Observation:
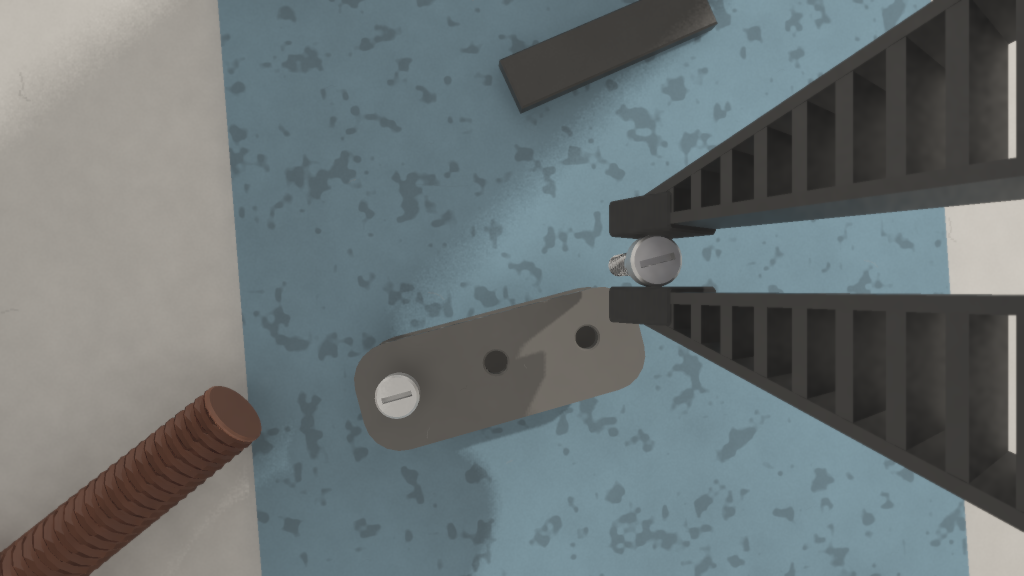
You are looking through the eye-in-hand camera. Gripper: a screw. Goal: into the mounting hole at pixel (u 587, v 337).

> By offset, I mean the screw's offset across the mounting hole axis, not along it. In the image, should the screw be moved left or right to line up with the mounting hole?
Left

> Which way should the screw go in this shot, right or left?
It should go left.

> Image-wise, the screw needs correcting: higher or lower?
Lower
